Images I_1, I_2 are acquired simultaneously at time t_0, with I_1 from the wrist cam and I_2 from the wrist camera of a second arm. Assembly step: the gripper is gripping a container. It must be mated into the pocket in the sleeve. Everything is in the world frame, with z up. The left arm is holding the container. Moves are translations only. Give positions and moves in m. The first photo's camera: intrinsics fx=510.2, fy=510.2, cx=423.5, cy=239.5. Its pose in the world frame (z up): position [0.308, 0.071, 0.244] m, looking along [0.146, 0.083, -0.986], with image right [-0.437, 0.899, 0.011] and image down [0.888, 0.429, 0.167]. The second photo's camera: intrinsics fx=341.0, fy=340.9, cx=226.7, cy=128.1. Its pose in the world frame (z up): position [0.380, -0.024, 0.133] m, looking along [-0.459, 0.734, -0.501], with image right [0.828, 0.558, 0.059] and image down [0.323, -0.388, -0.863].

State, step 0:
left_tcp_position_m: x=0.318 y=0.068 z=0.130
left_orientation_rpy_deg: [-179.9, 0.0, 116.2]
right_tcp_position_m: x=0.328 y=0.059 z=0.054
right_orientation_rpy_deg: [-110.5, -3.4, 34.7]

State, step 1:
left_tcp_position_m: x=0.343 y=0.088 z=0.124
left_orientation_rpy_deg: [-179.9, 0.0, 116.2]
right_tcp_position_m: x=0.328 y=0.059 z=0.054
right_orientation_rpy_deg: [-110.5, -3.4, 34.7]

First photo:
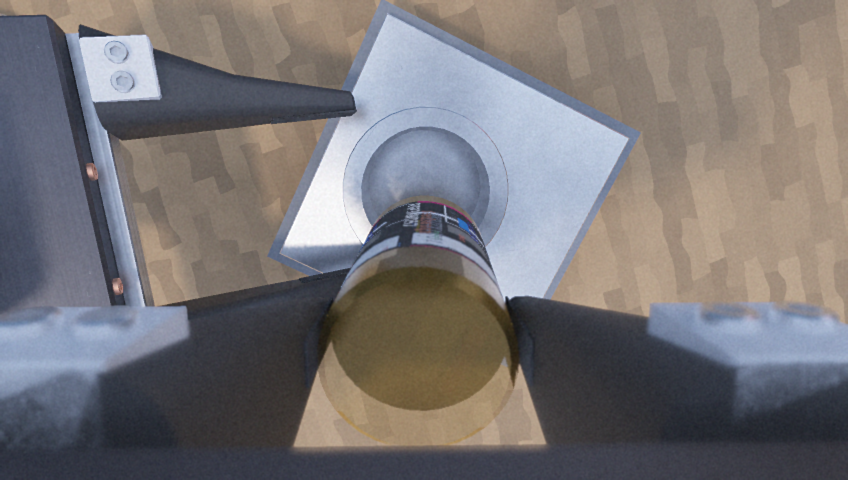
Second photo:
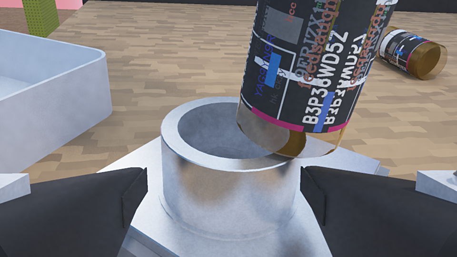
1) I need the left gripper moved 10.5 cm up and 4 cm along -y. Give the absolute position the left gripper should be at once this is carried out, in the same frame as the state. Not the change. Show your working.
Now at x=0.343 y=0.088 z=0.124
Move by x=0.000 y=-0.040 z=0.105
x: 0.343 + 0.000 = 0.343
y: 0.088 - 0.040 = 0.048
z: 0.124 + 0.105 = 0.229
Final answer: x=0.343 y=0.048 z=0.229

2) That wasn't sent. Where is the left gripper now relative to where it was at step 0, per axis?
x=0.025 y=0.020 z=-0.006

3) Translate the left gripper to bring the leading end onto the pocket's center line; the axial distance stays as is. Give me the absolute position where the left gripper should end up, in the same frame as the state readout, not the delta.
x=0.324 y=0.079 z=0.124

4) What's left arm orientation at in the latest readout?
[-179.9, 0.0, 116.2]
